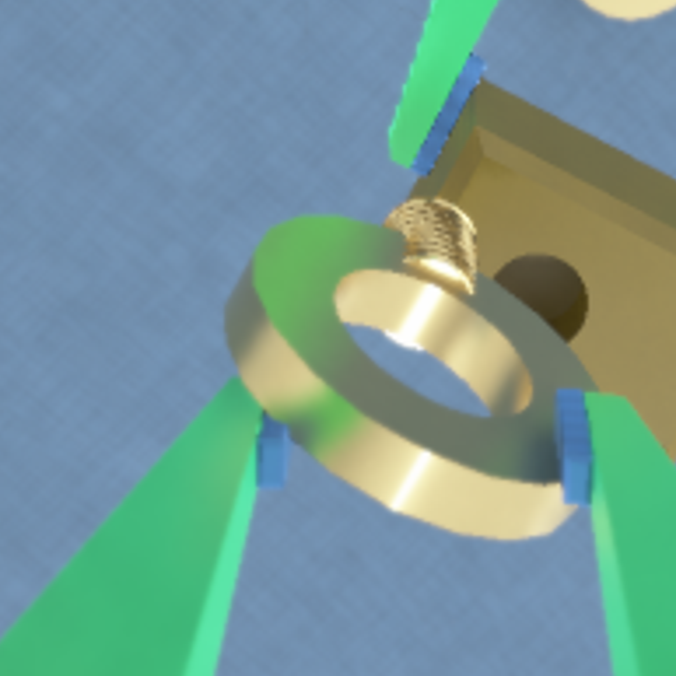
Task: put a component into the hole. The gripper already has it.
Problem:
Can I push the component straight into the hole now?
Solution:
No. Swing the component's tail end 9 degrees toward the camera, pivoting on its leading end. Shift the component 10.8 mm right and 9.3 mm away from the camera. Then slide it straight in.
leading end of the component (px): (427, 240)
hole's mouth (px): (537, 303)
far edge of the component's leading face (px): (430, 284)
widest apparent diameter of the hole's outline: 102 px
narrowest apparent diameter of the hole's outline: 98 px
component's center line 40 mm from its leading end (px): (410, 466)
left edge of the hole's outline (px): (486, 304)
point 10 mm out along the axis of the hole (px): (541, 336)
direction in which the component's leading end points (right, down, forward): [0.07, -0.27, 0.96]
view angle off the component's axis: 26 degrees
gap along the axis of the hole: 7.8 mm
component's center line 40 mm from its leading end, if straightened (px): (419, 389)
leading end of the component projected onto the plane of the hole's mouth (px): (429, 218)
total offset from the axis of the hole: 14.3 mm
